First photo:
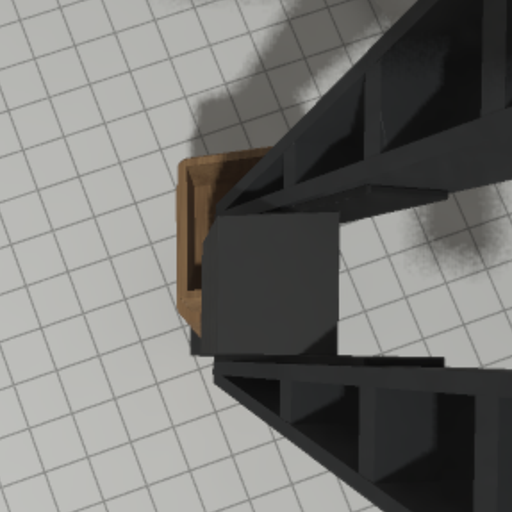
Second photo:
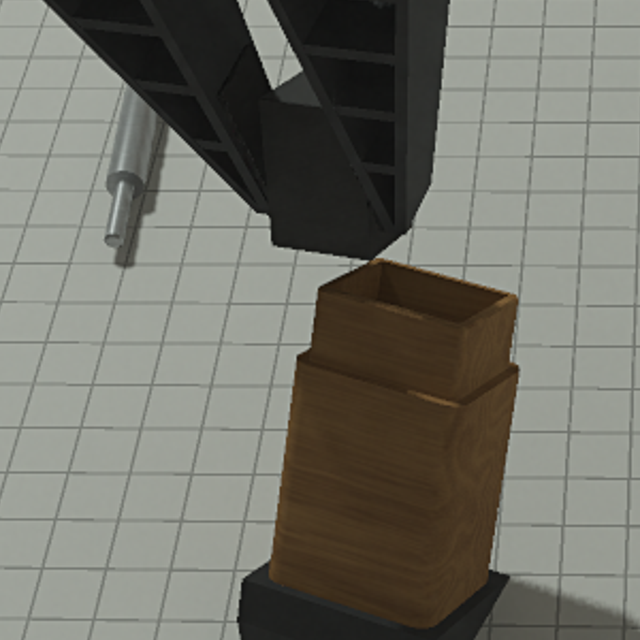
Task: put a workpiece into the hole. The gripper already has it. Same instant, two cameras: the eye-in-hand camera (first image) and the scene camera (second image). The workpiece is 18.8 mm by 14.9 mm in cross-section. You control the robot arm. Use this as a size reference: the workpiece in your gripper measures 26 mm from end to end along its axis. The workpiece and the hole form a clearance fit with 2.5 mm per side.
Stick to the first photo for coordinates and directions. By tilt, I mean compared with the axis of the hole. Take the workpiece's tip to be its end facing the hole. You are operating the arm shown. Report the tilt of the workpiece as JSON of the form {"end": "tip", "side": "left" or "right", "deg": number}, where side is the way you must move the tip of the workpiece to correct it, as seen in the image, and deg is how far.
{"end": "tip", "side": "right", "deg": 10.3}
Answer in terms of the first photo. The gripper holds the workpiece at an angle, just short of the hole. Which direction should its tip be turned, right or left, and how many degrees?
Right, 10.3 degrees
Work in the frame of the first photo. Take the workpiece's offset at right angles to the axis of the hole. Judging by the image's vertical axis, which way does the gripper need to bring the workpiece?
Up
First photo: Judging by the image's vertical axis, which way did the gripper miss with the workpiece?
Down
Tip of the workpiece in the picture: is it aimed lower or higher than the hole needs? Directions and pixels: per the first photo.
higher
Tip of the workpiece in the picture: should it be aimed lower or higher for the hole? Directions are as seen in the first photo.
lower
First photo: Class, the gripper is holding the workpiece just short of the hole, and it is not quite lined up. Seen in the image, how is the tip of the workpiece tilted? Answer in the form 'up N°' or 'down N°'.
up 7.5°
